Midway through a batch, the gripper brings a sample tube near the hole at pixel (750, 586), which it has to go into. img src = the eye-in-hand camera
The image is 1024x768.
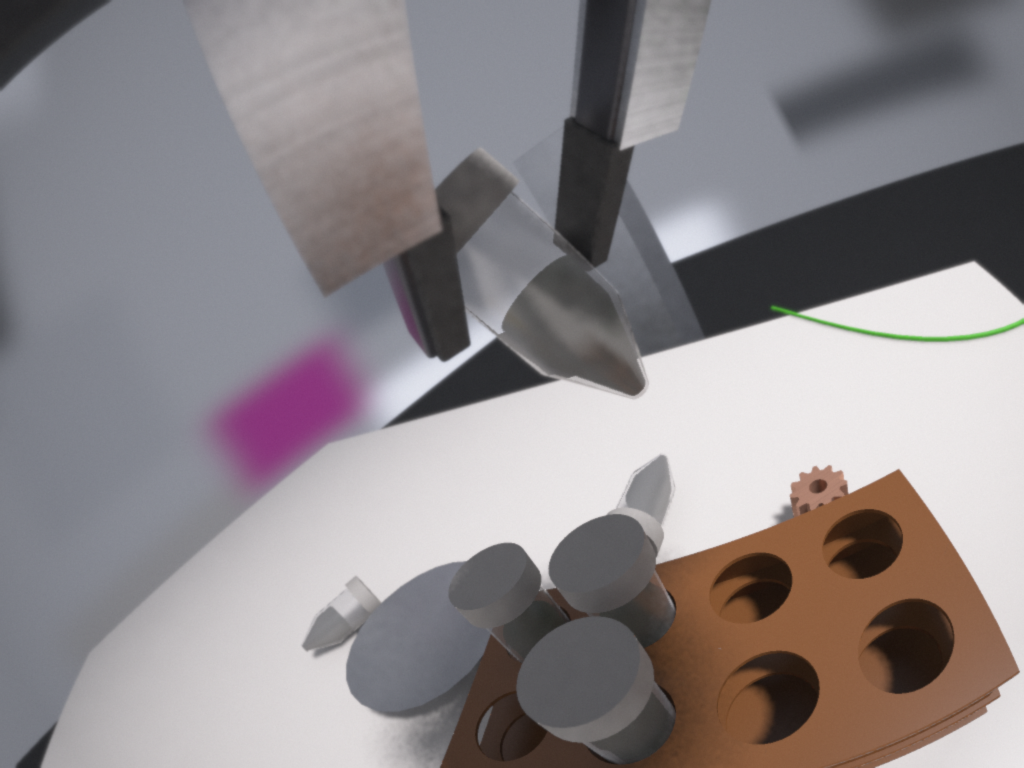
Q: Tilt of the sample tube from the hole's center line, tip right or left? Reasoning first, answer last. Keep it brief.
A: Tip at (638, 388)
50 mm back along its center line: (487, 250)
If it were straight, that would be at (541, 207)
The difference has a component of 62.5 px left
At about 4.51 px/mm, that's 62.5 / 4.51 = 13.9 mm
Its top leans asin(13.9 / 50) = 16° that way, so its tip points right
Final answer: Right
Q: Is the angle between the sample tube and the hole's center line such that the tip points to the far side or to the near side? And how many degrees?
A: 13 deg to the far side
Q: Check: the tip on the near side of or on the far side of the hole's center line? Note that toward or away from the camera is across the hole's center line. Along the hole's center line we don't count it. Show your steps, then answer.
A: Tip at (638, 388), hole at (750, 586)
Gap along the axis ≈ 75.4 mm
Pushed straight in, it lands at (717, 572)
Its miss has a component of 25.0 px to the far side
Scale that way ≈ 2.24 px/mm
Offset = 25.0 / 2.24 = 11.2 mm
Final answer: Far side
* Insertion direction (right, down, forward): [0.50, 0.83, 0.24]
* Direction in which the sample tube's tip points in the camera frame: [0.74, 0.58, 0.34]
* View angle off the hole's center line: 37 deg
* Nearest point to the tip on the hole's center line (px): (680, 390)
